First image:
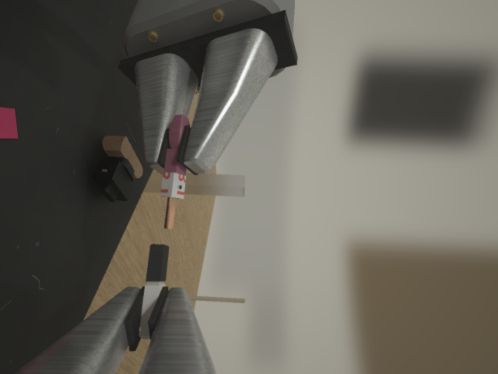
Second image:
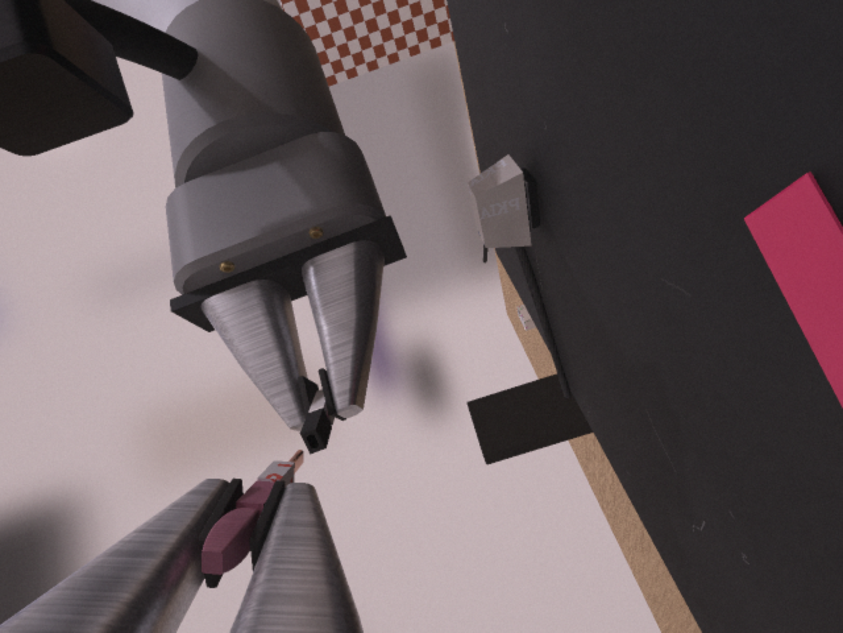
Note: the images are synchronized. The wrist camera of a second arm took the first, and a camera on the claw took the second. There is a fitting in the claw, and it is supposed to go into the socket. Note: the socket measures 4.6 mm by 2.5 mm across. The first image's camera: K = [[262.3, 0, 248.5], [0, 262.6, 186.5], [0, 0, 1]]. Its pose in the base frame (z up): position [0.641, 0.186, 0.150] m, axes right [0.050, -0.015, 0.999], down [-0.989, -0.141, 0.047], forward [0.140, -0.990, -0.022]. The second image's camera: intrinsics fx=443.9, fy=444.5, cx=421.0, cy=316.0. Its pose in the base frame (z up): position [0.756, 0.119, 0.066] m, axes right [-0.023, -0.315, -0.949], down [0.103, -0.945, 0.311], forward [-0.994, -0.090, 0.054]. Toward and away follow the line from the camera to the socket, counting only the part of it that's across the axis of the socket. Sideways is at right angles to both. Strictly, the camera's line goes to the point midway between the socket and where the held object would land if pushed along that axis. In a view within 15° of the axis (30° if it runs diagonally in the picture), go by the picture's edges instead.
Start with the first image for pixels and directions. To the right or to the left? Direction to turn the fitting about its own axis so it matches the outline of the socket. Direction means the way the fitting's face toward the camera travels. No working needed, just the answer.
Right
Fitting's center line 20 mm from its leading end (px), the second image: (271, 491)
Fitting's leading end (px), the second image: (300, 456)
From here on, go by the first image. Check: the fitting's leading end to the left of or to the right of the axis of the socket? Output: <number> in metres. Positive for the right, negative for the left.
0.0024
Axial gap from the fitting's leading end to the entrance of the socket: 0.0063 m
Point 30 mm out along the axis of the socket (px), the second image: (289, 510)
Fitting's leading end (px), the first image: (168, 228)
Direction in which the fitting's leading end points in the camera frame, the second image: [0.07, -0.09, 0.99]
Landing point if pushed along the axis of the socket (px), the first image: (166, 245)
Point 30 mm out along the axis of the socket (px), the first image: (168, 172)
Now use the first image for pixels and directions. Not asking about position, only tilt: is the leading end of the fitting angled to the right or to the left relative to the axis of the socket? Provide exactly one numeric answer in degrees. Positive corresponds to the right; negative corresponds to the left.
0
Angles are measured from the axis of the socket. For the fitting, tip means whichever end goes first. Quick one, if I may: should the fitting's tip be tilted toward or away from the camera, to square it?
Toward
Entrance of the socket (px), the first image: (160, 244)
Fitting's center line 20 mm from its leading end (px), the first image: (174, 178)
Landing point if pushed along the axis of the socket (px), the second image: (304, 444)
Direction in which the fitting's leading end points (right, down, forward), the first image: [-0.08, 0.99, -0.11]
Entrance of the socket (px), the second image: (312, 441)
